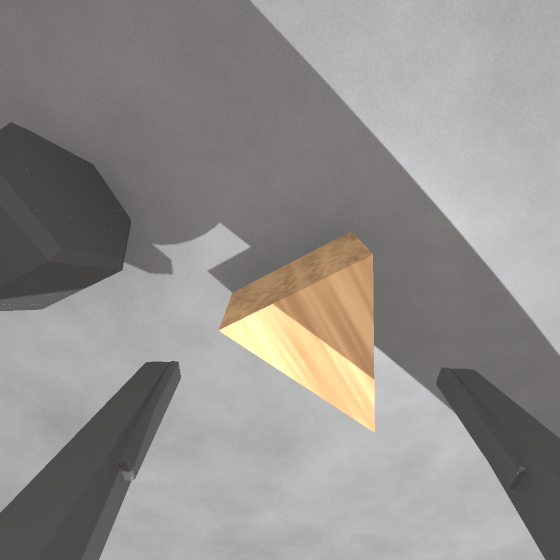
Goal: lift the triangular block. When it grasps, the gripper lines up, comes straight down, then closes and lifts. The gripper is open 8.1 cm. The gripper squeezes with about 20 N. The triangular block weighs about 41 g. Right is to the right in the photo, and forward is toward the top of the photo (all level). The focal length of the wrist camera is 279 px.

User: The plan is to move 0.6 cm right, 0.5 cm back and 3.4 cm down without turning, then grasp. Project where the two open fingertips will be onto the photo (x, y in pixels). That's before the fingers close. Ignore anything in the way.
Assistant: [223, 322] and [410, 327]

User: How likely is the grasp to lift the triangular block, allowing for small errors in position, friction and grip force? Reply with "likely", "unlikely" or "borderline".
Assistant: likely
